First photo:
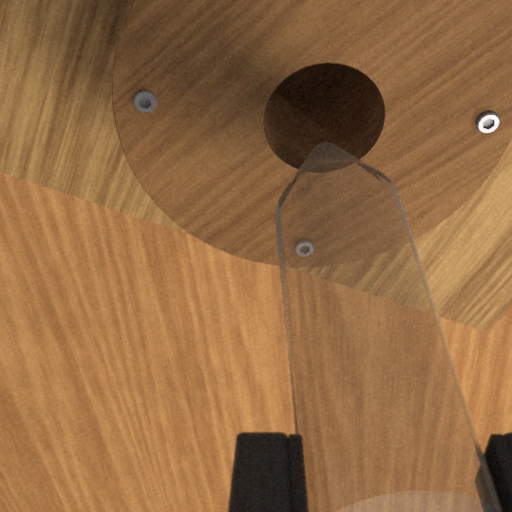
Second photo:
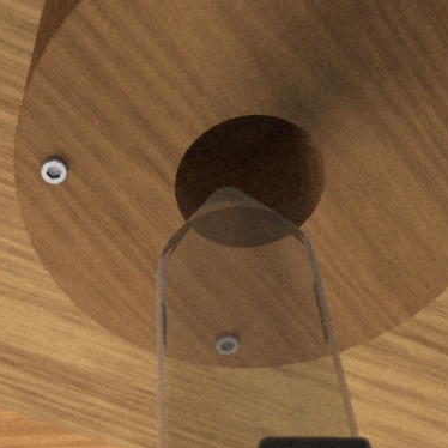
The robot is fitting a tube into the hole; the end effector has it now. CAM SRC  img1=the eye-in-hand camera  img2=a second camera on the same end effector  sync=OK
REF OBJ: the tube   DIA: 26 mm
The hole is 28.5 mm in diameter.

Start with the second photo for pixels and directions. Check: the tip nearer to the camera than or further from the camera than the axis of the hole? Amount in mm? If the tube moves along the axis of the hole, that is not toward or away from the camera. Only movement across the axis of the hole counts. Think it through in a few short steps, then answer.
The second photo: tip at (227,202), hole at (249,184)
The first photo: tip at (325,154), hole at (323,120)
Let g be the gap along the axis, d the offset away from the second photo's camera, and s the offset to the right in the second photo
s ≈ -4.7 mm
In the second photo it looks 2.1 mm out along the axis: 0.5 g + 0.87 d + 0.02 s = 2.1
In the first photo it looks -1.3 mm across the axis (right is positive): 1.0 d - 0.02 s = -1.3
Solving: g = 6.8 mm, d = -1.4 mm
Answer: 1.4 mm nearer

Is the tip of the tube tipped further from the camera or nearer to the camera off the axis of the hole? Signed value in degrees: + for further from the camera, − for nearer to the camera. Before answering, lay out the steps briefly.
If it were straight, the tube would be seen about 31° from end-on
It's seen about 31° from end-on
Its back end leans 31 - 31 = 0°
Answer: 0
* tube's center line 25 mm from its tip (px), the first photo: (338,220)
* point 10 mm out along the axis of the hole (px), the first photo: (328,142)
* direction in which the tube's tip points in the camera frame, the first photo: [-0.02, -0.66, 0.75]
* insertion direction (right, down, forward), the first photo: [-0.01, -0.65, 0.76]
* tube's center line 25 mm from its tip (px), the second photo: (236,281)
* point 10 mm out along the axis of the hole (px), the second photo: (255,211)
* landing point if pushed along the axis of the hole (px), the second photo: (223,183)
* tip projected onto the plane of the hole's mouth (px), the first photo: (322,139)

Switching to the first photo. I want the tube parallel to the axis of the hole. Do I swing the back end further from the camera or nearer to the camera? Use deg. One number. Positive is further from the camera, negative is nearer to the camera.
-1

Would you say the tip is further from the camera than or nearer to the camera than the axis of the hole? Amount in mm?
4.7 mm further

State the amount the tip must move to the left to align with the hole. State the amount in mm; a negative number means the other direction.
-1.3
